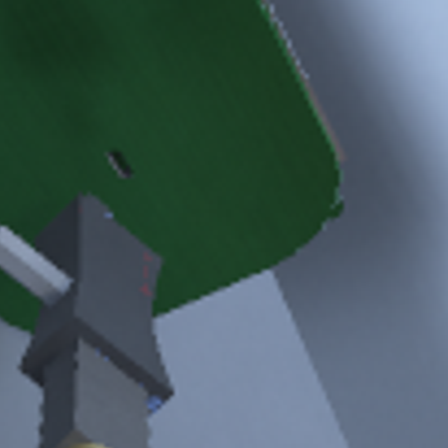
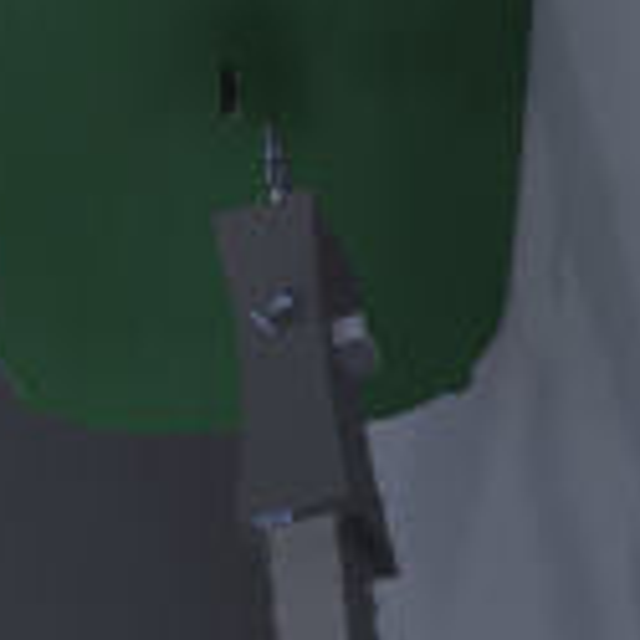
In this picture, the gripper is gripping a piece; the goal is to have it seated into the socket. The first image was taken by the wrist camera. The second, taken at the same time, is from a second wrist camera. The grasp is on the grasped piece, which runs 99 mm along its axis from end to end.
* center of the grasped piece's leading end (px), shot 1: (98, 203)
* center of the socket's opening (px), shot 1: (120, 164)
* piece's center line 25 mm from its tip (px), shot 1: (97, 278)
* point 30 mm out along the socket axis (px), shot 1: (153, 296)
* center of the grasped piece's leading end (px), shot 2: (275, 136)
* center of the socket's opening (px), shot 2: (229, 92)
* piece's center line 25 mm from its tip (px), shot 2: (296, 318)
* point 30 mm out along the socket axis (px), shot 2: (246, 227)
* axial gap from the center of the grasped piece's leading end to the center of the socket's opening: 8 mm
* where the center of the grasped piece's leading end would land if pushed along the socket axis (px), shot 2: (269, 102)
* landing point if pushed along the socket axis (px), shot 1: (91, 169)

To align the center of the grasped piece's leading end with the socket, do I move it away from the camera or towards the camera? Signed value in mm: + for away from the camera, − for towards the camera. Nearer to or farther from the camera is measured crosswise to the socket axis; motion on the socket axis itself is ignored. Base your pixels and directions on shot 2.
-2

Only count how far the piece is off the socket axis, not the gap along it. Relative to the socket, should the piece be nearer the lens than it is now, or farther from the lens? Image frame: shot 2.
Nearer

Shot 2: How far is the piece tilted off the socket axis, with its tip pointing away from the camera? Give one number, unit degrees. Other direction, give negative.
-18

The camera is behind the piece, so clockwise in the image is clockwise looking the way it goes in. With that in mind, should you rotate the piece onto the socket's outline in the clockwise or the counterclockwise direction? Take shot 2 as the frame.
Rotate it in the clockwise direction.

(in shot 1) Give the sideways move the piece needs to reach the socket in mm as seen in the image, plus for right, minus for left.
+5 mm

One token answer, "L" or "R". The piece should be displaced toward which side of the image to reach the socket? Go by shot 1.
R
